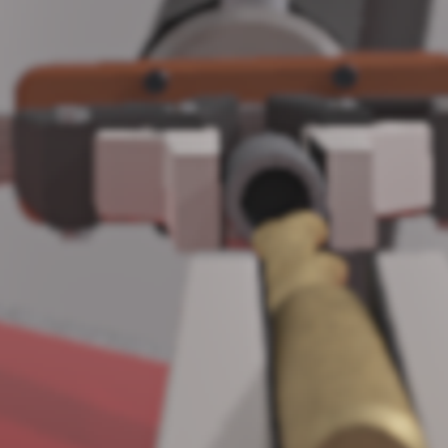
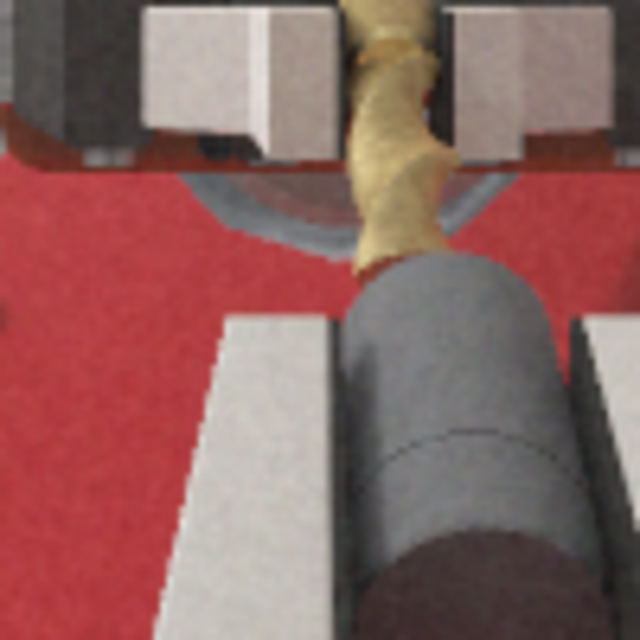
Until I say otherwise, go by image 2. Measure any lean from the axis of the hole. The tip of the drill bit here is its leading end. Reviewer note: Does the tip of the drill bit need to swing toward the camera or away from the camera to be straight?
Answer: The tip needs to swing 3° away from the camera.
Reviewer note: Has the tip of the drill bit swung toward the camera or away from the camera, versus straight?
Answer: The tip has swung 3° toward the camera.
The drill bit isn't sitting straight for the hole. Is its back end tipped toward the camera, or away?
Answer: Away
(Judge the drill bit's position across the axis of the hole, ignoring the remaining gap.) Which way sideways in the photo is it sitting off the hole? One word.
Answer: left
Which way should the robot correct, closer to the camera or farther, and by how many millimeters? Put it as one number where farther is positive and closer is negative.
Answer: -2.1 mm
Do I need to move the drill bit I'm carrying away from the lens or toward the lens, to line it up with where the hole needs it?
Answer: I need to move it toward the lens.
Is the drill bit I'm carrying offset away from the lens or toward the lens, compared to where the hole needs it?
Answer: It's offset away from the lens.
